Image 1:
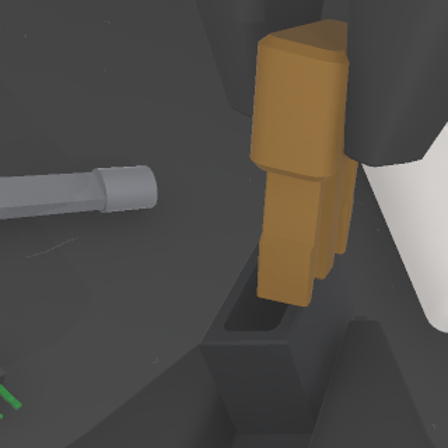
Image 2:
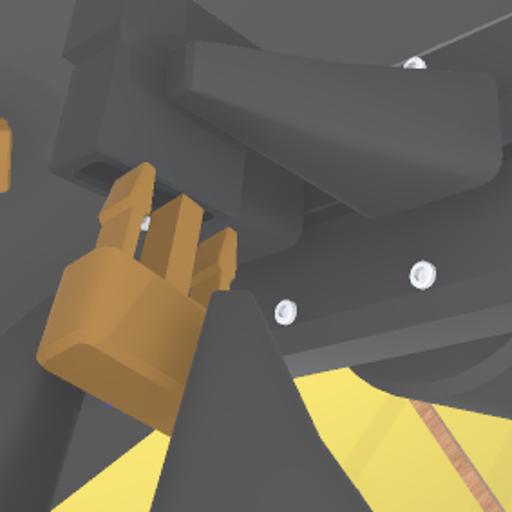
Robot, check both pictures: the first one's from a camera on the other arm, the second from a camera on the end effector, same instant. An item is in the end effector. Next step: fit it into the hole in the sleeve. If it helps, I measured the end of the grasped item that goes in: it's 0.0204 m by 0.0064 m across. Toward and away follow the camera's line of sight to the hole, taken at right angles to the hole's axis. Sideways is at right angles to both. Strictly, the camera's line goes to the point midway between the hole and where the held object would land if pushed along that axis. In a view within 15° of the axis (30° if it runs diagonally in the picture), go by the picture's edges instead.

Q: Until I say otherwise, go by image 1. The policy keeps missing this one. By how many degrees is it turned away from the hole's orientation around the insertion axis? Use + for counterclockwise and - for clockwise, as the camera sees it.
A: -2.4°
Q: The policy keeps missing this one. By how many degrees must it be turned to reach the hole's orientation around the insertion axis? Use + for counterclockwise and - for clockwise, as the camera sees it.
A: 2.4°
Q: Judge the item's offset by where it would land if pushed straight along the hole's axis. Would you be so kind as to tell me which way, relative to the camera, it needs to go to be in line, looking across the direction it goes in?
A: Away from the camera
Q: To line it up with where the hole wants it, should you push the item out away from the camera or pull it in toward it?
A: Push out
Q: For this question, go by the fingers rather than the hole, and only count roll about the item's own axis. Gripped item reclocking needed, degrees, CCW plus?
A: -32.0°
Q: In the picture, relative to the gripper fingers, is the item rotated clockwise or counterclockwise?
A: It's rotated counterclockwise.
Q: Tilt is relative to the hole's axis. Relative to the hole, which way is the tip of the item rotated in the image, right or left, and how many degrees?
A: Left, 18.5 degrees
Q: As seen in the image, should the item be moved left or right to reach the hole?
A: Left
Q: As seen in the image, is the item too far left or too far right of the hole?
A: Too far right
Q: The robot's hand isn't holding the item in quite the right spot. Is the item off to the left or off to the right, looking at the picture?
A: It's off to the right.
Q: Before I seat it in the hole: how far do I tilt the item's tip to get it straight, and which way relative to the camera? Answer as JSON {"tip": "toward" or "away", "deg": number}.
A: {"tip": "away", "deg": 5.2}
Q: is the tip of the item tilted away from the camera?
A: no
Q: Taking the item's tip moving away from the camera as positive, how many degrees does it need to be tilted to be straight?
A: 5.2°
